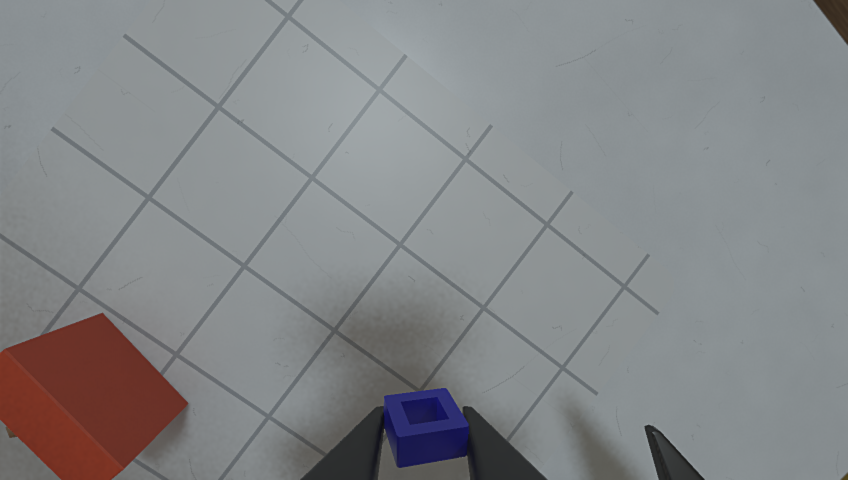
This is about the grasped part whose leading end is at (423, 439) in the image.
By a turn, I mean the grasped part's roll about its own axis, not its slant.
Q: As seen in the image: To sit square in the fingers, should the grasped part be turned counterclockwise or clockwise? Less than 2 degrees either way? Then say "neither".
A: Clockwise
